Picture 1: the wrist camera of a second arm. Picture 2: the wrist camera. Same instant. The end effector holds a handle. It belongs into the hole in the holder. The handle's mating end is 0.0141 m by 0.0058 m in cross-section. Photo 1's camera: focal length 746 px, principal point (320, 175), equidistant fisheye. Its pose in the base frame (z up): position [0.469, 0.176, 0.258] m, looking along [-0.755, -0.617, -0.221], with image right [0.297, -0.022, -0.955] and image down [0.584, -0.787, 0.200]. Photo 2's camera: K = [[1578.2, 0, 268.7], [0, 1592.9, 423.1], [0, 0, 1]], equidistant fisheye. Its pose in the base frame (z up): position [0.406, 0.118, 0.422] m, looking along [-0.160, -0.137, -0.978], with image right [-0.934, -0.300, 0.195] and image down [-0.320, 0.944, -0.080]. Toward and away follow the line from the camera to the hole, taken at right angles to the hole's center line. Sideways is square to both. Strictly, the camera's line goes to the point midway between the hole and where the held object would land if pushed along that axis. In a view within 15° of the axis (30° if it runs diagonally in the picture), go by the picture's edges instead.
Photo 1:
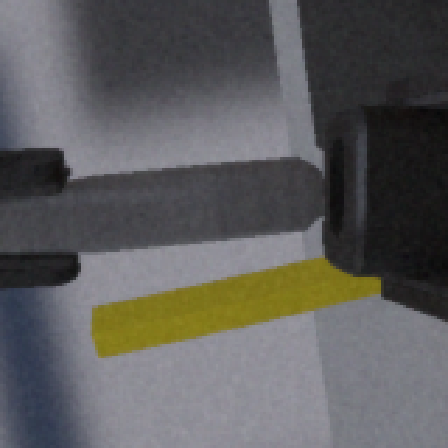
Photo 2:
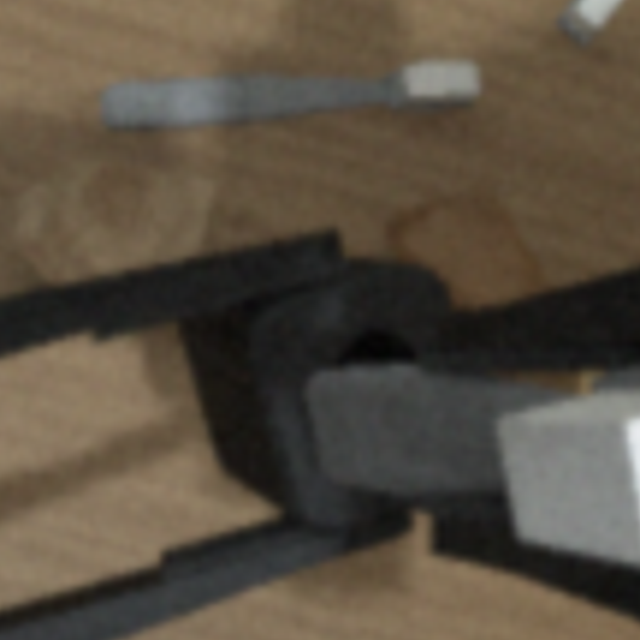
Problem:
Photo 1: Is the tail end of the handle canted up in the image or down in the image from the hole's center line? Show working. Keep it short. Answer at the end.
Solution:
Leading end at (321, 191)
50 mm back along its center line: (49, 219)
If it were straight, that would be at (47, 186)
The difference has a component of 32.4 px down in the image
At about 5.61 px/mm, that's 32.4 / 5.61 = 5.8 mm
Its tail end leans asin(5.8 / 50) = 7° that way, so its leading end points up in the image
=> Down

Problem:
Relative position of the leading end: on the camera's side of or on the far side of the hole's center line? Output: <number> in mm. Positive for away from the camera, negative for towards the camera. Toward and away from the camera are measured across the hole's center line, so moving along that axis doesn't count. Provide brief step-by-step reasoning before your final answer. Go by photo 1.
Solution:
Photo 1: leading end at (321, 191), hole at (337, 186)
Photo 2: leading end at (326, 425), hole at (384, 404)
Let g be the gap along the axis, d the offset away from photo 1's camera, and s the offset downward in photo 1
s ≈ 1.0 mm
In photo 1 it looks 2.8 mm out along the axis: 0.97 g + 0.25 d = 2.8
In photo 2 it looks -6.0 mm out along the axis: 0.35 g + 0.75 d - 0.57 s = -6.0
Solving: g = 5.4 mm, d = -9.8 mm
=> -9.8

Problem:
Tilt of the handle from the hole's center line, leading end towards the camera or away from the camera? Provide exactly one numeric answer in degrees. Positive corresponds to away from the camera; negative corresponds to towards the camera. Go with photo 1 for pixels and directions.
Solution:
-1

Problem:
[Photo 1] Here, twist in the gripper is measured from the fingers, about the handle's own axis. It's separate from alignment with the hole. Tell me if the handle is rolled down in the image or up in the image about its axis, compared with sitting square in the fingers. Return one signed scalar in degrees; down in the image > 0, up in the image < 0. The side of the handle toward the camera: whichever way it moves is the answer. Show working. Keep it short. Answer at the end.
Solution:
Across its leading end, its midline runs from (320, 169) to (323, 214)
Square in the fingers, that would run from (321, 170) to (322, 212)
So it's rolled about 14° up in the image
=> -14
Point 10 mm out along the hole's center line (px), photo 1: (287, 185)
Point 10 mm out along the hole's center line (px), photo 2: (410, 413)
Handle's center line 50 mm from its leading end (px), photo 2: (470, 434)
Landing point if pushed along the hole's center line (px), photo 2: (314, 420)
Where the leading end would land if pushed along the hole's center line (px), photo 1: (349, 192)

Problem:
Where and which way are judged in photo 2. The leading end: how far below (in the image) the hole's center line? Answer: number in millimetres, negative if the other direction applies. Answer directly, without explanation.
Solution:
5.4

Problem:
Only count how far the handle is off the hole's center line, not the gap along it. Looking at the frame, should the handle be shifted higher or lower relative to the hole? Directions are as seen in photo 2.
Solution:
Higher
